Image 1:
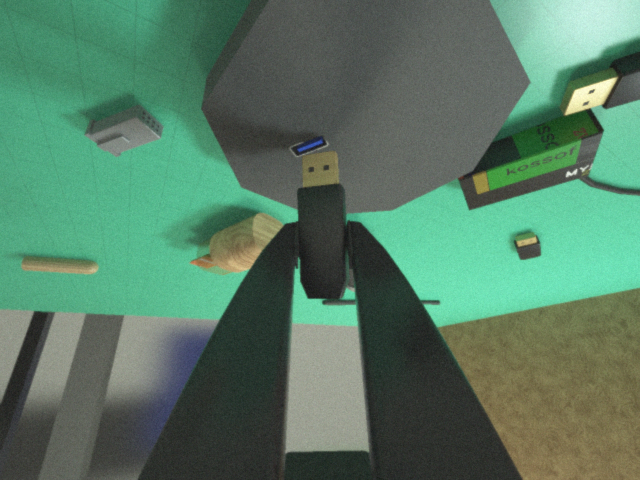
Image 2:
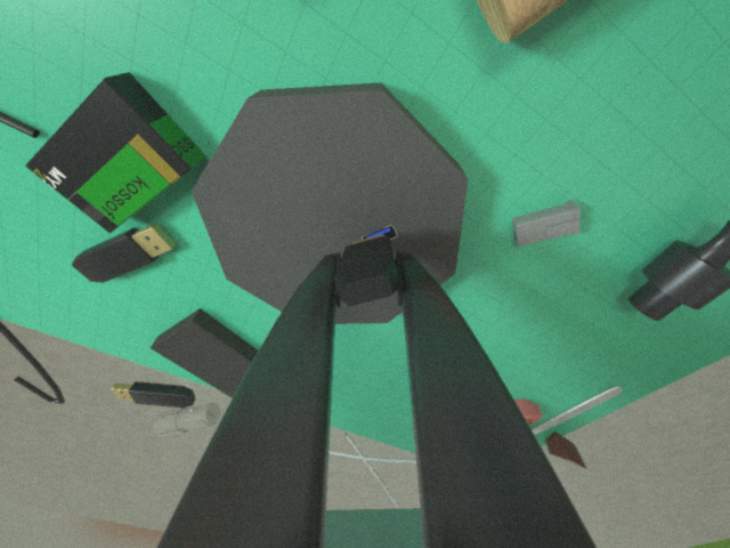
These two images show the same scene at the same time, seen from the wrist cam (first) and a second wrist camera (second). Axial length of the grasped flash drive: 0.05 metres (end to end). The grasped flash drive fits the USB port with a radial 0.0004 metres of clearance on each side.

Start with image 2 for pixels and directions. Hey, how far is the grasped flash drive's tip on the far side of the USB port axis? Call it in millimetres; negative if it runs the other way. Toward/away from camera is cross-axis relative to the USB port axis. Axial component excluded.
0.3
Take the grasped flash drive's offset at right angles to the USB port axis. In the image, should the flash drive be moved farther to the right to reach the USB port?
Yes
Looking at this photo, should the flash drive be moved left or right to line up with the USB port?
It should be moved right.
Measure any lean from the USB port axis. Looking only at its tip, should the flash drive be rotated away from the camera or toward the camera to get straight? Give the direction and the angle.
Toward the camera, 20°
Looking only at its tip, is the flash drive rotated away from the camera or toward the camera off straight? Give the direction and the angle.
Away from the camera, 20°
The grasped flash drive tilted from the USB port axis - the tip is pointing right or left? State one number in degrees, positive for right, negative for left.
0
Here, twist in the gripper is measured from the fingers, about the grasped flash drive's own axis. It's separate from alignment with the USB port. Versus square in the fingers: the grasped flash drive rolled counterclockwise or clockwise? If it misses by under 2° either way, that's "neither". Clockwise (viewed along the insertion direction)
Counterclockwise
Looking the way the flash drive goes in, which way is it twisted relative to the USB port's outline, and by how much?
Clockwise, 9°
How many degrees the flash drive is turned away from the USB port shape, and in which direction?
9° clockwise
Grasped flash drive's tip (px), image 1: [319, 154]
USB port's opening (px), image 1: [308, 146]
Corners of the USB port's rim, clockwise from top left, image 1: [289, 147], [321, 135], [327, 144], [297, 156]
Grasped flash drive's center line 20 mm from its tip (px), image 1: [322, 210]
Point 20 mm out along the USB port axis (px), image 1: [310, 192]
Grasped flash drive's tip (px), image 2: [369, 243]
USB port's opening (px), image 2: [379, 236]
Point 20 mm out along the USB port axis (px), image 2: [379, 267]
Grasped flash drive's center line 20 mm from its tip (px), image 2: [368, 257]
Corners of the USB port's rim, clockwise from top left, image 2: [361, 237], [392, 225], [397, 236], [367, 247]
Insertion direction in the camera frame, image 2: [0.03, -0.61, 0.79]
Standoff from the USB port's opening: 4.4 mm
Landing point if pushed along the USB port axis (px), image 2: [369, 237]
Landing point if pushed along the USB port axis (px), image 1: [319, 145]
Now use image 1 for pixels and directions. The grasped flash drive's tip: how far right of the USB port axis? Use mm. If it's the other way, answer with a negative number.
3.7
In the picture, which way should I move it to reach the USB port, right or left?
left
